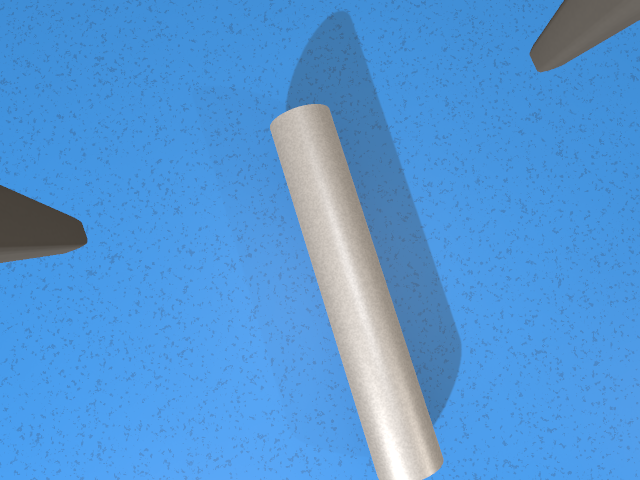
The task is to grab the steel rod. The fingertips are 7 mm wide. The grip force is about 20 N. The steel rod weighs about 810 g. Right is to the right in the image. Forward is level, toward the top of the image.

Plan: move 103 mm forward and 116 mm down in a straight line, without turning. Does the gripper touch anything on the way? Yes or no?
No
